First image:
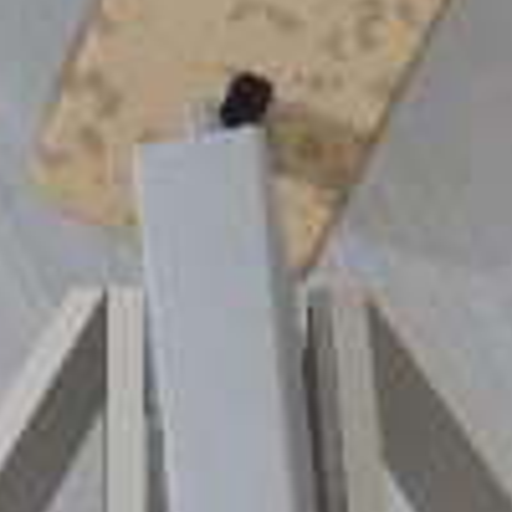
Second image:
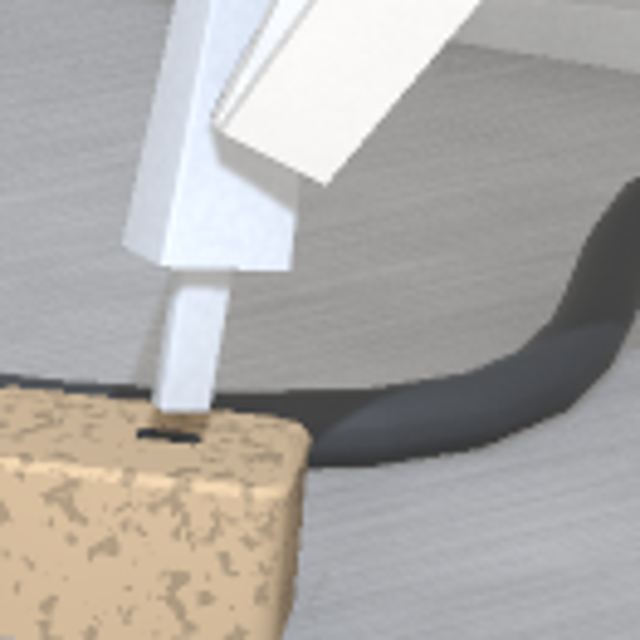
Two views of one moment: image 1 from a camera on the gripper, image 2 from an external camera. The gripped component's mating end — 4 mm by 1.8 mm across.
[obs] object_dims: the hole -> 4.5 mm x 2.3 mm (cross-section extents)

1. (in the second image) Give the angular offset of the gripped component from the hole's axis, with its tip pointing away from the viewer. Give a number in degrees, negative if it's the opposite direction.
-6
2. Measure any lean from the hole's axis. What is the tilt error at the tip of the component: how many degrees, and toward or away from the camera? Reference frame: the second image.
6° toward the camera
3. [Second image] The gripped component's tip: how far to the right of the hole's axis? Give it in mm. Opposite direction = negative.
1
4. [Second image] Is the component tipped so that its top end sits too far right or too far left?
right
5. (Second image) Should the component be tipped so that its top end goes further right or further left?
left
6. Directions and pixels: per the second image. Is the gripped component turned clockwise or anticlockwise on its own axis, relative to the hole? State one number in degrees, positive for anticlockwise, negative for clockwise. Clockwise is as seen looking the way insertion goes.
35
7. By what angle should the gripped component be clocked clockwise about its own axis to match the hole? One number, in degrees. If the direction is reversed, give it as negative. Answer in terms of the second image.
35
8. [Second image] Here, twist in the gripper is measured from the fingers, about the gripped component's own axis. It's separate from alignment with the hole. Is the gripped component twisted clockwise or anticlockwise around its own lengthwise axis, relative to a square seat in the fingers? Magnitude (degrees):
13 deg anticlockwise
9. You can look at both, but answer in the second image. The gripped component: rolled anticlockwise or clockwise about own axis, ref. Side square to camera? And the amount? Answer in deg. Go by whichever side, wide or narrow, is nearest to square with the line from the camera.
Can't tell exactly from this view: somewhere between 26 deg anticlockwise and 65 deg anticlockwise. A closer look or another angle would help.
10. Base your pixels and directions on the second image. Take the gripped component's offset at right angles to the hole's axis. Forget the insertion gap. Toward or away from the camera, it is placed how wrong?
Too much toward the camera
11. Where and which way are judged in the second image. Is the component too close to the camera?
Yes.
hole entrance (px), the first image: (241, 114)
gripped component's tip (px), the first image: (206, 132)
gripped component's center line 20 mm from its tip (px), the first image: (226, 332)
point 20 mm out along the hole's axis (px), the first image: (233, 265)
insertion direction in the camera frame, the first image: [0.10, -0.41, 0.91]
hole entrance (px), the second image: (169, 436)
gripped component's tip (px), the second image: (180, 407)
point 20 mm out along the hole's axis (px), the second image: (195, 155)
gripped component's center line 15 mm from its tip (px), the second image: (216, 192)
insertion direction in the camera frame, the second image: [-0.03, 0.93, 0.38]
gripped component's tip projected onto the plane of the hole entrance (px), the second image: (177, 444)
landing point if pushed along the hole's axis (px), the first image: (208, 115)
